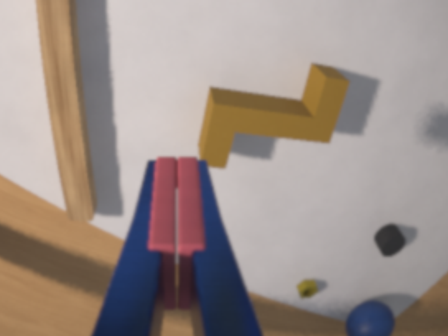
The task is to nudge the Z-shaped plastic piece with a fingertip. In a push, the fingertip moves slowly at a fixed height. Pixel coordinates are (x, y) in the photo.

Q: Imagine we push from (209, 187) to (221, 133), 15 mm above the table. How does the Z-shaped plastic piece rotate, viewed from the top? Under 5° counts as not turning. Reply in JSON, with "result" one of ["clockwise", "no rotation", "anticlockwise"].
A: {"result": "clockwise"}
